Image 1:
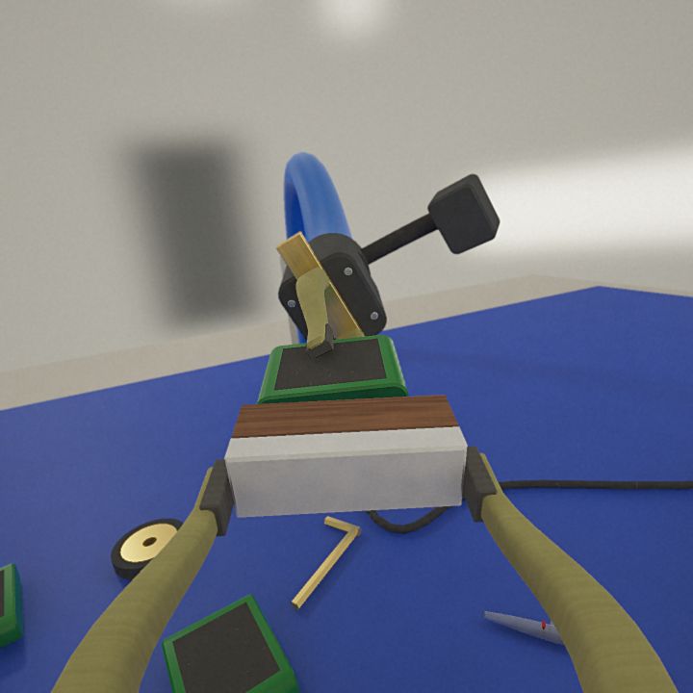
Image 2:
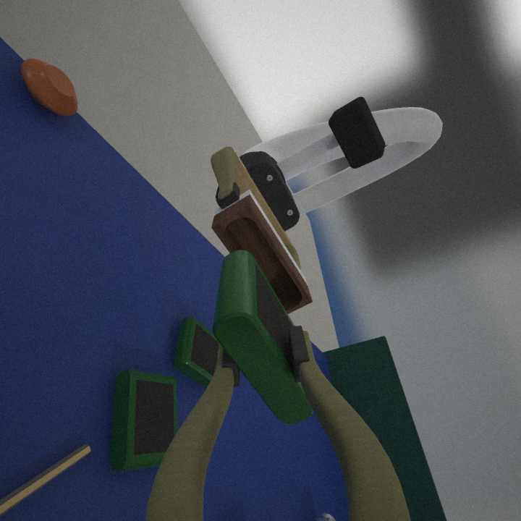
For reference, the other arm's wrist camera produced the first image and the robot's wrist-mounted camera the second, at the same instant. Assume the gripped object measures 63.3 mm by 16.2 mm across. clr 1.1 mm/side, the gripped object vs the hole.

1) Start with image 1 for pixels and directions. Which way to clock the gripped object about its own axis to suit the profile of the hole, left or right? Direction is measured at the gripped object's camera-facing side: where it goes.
right

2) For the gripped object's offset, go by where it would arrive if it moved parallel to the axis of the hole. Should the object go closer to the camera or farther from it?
Closer

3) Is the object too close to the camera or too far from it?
Too far

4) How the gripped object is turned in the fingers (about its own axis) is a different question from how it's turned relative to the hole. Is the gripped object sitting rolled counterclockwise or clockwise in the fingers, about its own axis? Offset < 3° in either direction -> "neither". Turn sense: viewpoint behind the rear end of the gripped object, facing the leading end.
counterclockwise
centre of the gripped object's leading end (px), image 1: (332, 407)
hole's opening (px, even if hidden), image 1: (345, 427)
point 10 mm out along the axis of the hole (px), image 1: (344, 411)
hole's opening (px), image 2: (265, 267)
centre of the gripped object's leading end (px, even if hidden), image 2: (262, 300)
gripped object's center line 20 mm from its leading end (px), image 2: (264, 325)
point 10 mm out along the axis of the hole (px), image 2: (266, 276)
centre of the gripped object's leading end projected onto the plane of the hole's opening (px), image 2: (260, 278)
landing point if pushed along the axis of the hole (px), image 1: (332, 440)
